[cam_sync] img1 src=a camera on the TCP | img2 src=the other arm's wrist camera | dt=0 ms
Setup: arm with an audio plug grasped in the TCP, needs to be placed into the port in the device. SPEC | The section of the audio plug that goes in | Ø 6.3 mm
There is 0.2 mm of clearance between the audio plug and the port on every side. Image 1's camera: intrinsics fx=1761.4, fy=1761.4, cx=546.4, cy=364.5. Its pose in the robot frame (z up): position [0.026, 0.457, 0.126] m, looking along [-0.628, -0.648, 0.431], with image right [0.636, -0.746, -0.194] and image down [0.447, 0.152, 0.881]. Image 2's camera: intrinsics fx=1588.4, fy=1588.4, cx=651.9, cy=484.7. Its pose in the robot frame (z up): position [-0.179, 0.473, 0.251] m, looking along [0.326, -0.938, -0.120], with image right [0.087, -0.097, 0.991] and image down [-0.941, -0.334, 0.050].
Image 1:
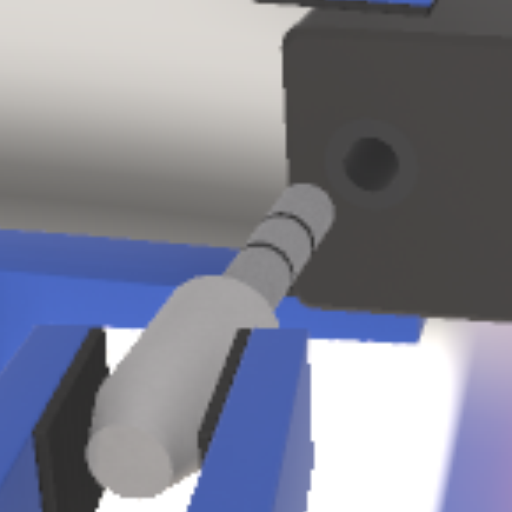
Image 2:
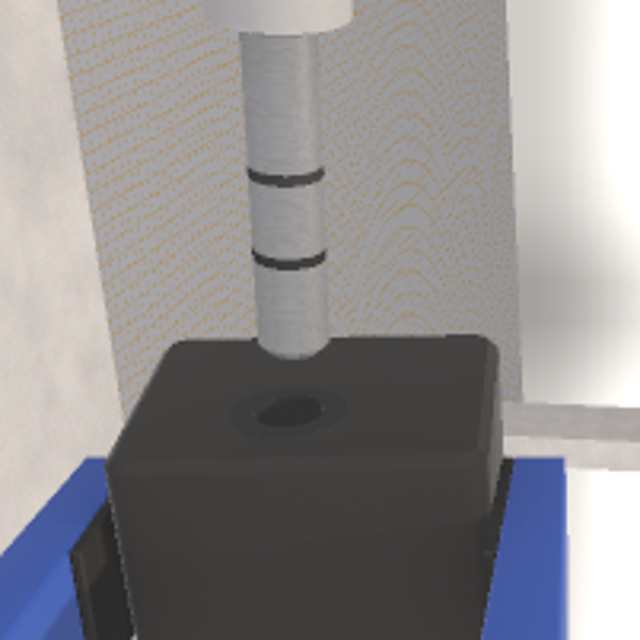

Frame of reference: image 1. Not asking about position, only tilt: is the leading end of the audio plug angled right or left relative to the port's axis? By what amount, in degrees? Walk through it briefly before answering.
Leading end at (309, 205)
50 mm back along its center line: (148, 434)
If it were straight, that would be at (162, 403)
The difference has a component of 17.4 px left
At about 10.97 px/mm, that's 17.4 / 10.97 = 1.6 mm
Its rear end leans asin(1.6 / 50) = 2° that way, so its leading end points right
So: 2° right

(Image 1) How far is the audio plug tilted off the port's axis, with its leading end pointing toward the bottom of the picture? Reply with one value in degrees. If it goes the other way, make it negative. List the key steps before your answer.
Leading end at (309, 205)
50 mm back along its center line: (148, 434)
If it were straight, that would be at (162, 403)
The difference has a component of 33.6 px toward the bottom of the picture
At about 10.17 px/mm, that's 33.6 / 10.17 = 3.3 mm
Its rear end leans asin(3.3 / 50) = 4° that way, so its leading end points toward the top of the picture
So: -4

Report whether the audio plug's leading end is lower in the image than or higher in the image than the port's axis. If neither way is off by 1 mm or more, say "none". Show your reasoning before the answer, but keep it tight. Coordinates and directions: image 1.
Leading end at (309, 205), port at (371, 164)
Gap along the axis ≈ 8.9 mm
Pushed straight in, it lands at (328, 179)
Its miss has a component of 17.1 px toward the bottom of the picture
Scale that way ≈ 8.13 px/mm
Offset = 17.1 / 8.13 = 2.1 mm
So: lower
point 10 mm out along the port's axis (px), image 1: (350, 193)
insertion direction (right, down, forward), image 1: [0.14, -0.43, 0.89]
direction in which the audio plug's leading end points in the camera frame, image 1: [0.17, -0.48, 0.86]
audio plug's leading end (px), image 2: (294, 348)
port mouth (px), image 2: (289, 411)
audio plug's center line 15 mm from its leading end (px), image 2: (286, 191)
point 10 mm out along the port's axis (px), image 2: (277, 315)
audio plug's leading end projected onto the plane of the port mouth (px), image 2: (304, 435)
